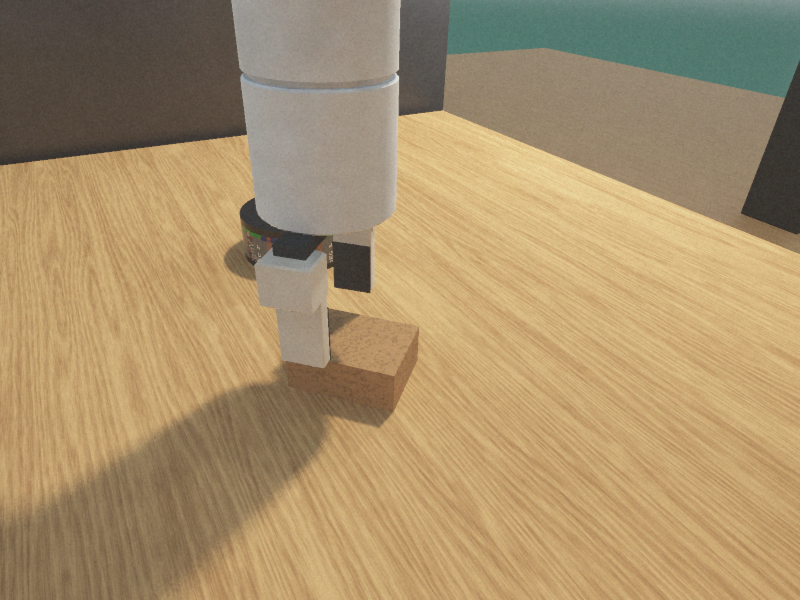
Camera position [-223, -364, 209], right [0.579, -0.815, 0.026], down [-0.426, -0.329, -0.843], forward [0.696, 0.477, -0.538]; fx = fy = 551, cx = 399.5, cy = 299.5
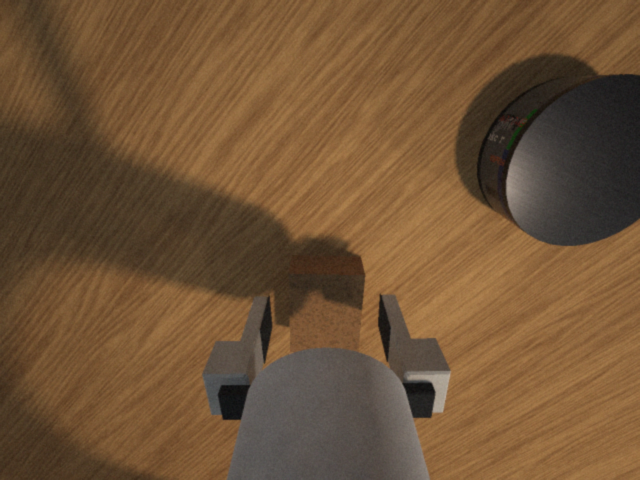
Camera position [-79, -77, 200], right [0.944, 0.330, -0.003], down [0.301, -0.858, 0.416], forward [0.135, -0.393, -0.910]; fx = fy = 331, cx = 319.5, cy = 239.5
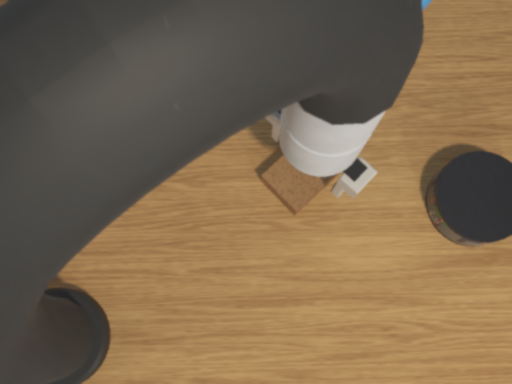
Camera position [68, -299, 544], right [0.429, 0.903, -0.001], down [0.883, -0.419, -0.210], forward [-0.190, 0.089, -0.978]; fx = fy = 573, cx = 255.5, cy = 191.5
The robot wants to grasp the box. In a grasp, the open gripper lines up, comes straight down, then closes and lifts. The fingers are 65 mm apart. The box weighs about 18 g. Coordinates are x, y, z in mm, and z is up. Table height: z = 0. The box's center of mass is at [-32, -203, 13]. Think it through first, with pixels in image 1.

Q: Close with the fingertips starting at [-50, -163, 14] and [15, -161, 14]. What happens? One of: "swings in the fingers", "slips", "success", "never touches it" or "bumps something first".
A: Open fingertips: [281, 343] and [350, 295]
Their height above the table: 14 mm
Way in: clear.
The fingers overlap it by 11 mm from their tips.
They meet a corner or a slope.
That's too steep for friction to hold.
Answer: slips
